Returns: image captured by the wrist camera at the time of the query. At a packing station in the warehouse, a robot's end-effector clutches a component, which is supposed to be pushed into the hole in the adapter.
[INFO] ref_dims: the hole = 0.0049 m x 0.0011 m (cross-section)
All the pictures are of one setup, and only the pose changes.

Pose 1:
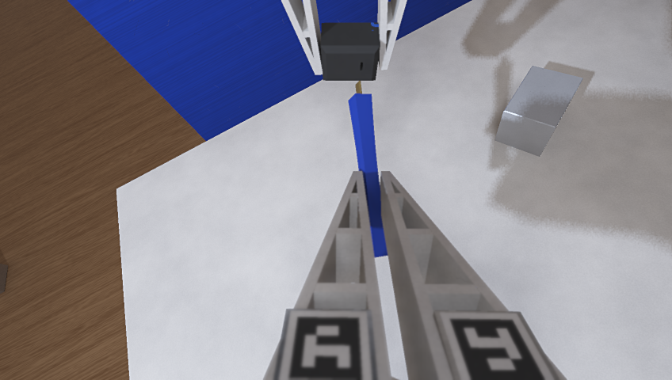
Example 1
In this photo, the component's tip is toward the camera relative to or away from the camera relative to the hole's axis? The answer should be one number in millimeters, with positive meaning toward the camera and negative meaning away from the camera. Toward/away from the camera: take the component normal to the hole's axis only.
+2.1

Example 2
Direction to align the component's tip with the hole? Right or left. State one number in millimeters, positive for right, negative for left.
+1.7

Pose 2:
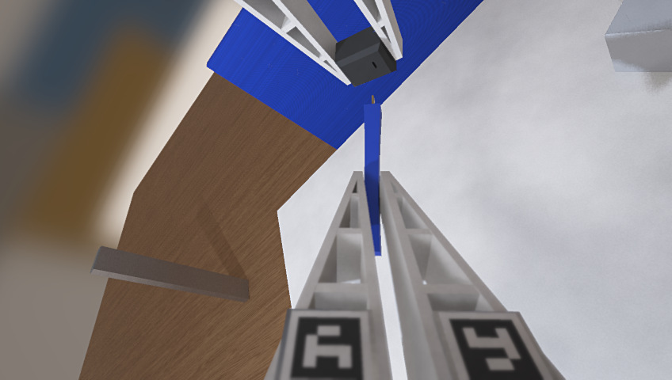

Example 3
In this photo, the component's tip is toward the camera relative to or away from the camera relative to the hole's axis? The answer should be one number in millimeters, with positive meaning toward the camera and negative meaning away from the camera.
+1.9

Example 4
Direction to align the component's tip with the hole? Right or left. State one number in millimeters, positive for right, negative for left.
+0.9

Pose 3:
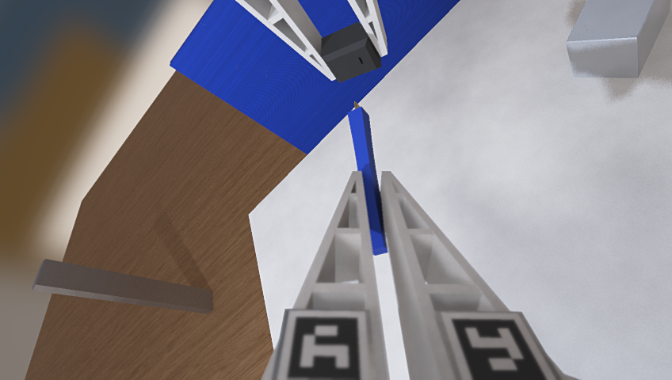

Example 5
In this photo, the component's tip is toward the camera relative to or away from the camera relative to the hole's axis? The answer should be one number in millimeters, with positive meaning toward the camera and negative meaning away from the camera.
-2.5

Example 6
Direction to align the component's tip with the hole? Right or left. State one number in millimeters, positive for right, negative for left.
+3.3

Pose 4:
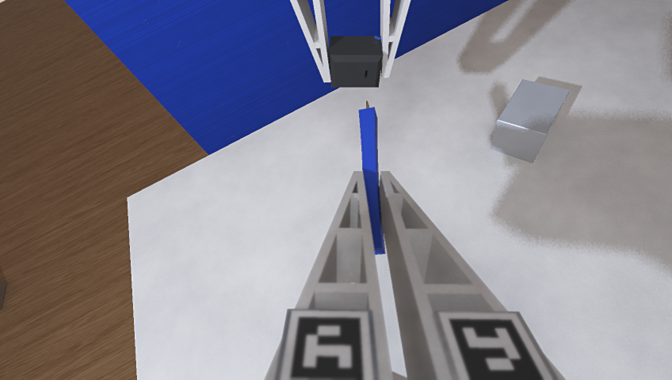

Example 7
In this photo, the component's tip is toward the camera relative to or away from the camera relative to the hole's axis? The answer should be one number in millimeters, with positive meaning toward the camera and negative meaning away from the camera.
-3.3

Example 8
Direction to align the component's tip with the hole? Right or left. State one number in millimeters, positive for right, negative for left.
-0.2

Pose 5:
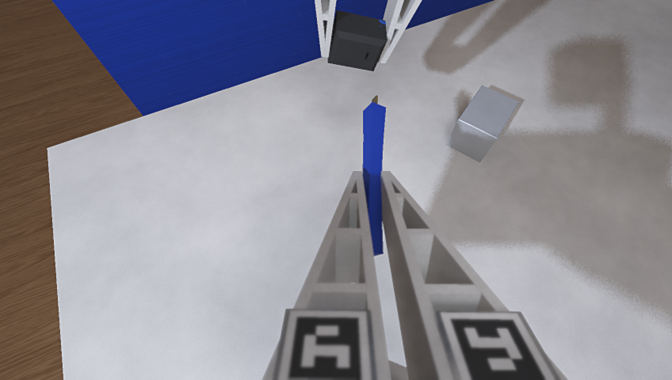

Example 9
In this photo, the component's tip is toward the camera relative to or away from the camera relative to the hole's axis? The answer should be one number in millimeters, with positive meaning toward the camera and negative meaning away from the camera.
-1.0

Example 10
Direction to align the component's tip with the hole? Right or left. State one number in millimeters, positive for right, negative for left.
-3.0

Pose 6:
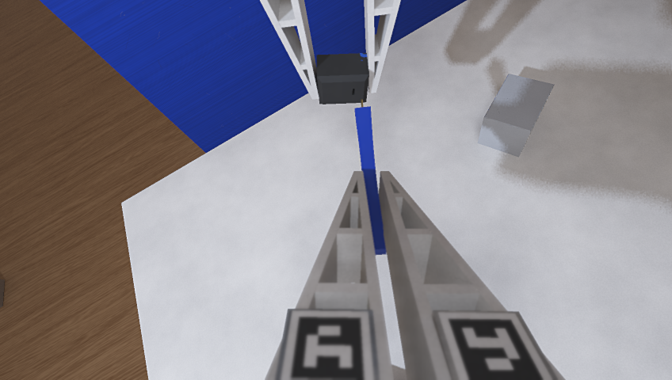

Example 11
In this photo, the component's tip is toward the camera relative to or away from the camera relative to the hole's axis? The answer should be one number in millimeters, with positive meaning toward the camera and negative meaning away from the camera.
+3.9

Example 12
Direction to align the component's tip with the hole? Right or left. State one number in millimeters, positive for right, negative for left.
-3.7

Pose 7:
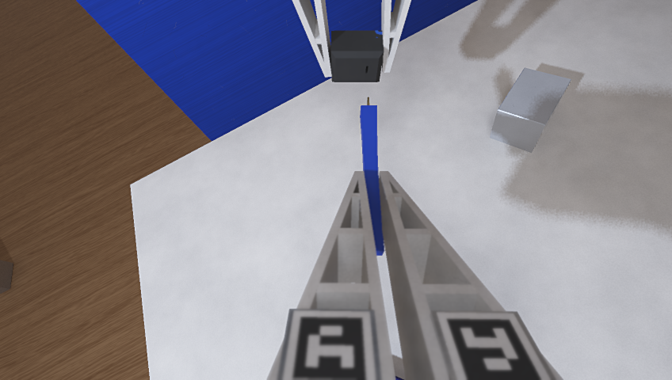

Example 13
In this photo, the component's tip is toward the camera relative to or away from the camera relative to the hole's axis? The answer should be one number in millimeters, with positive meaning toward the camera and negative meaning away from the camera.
0.0

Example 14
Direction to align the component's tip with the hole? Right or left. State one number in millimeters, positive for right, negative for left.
0.0

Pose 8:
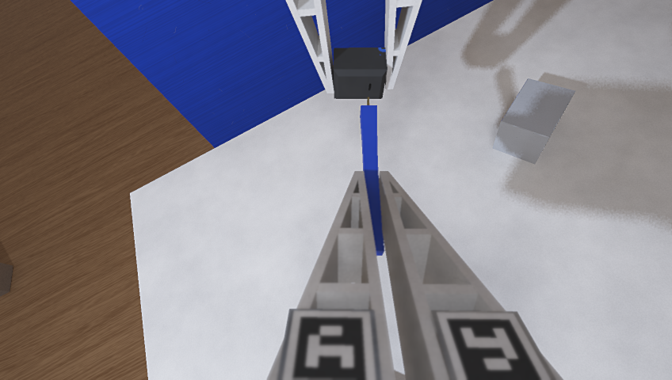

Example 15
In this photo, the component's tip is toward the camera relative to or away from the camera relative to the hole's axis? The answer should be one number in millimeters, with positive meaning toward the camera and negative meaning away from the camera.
+1.8

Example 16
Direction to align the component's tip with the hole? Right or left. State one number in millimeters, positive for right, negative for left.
+1.2
